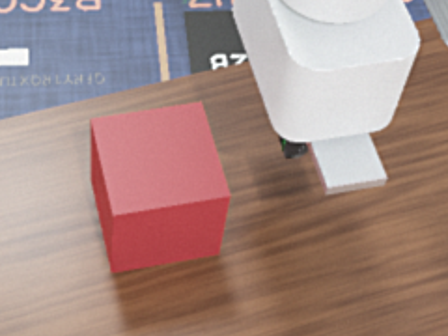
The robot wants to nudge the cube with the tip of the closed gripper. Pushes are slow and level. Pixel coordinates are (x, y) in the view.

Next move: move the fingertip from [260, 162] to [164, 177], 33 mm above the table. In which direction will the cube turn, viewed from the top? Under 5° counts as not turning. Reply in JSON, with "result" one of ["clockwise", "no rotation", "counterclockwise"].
{"result": "no rotation"}
